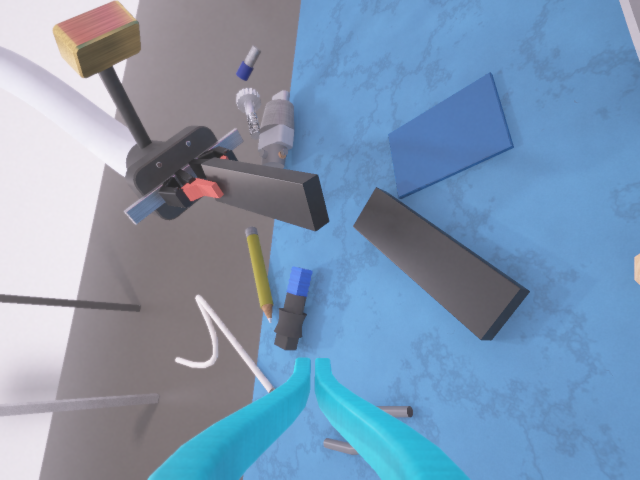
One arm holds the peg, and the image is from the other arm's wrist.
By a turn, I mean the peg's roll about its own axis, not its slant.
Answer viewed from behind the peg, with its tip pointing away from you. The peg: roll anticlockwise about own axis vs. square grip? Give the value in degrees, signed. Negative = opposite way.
11
